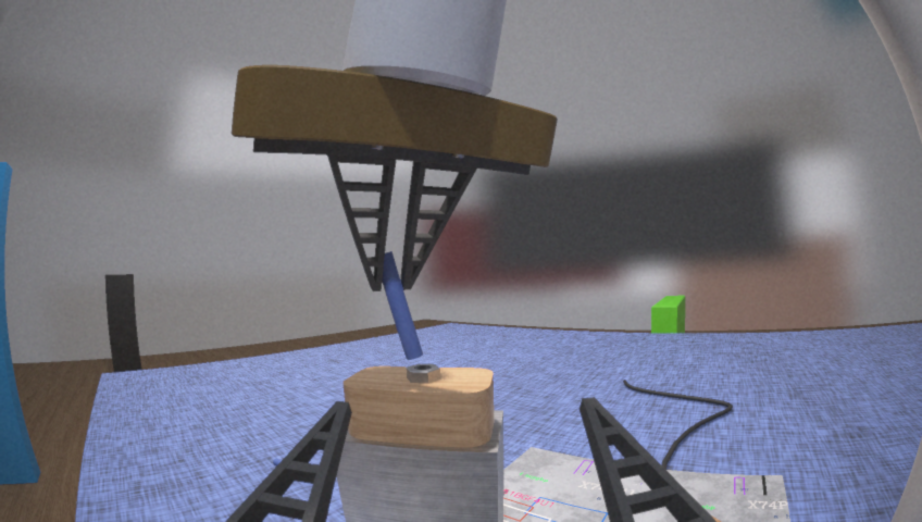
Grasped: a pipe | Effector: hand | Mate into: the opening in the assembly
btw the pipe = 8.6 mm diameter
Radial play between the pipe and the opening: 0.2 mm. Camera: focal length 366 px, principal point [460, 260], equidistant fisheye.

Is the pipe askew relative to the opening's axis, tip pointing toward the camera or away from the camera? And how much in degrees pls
5° away

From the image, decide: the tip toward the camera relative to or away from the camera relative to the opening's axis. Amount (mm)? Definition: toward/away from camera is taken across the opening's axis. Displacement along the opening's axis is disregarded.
1.3 mm toward

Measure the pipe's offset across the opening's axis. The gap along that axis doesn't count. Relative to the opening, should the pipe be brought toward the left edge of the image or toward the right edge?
It should be brought toward the right edge.

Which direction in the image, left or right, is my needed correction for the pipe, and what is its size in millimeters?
Right, 3.7 mm
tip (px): [414, 356]
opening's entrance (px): [423, 367]
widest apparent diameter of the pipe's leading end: 18 px
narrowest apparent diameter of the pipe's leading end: 5 px
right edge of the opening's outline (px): [432, 367]
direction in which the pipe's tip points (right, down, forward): [0.27, 0.96, 0.08]
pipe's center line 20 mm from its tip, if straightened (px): [412, 315]
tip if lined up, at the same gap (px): [422, 355]
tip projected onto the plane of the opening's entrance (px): [415, 368]
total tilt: 15°
